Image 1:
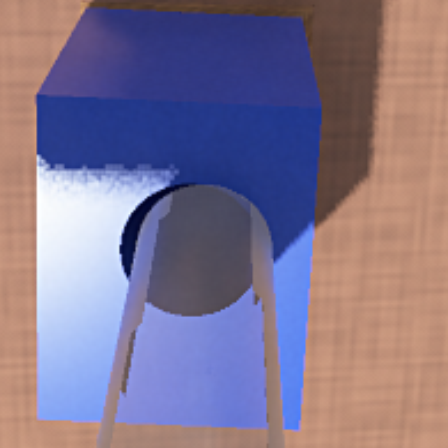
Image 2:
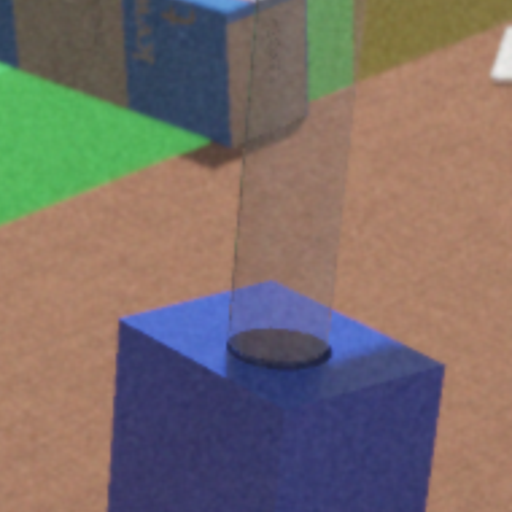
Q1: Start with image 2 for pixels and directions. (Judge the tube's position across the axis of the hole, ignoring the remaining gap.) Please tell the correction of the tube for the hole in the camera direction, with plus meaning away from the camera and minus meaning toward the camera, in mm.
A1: +2 mm
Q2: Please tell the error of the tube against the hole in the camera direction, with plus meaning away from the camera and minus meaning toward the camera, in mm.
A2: -2 mm
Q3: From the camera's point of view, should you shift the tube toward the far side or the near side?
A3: The far side
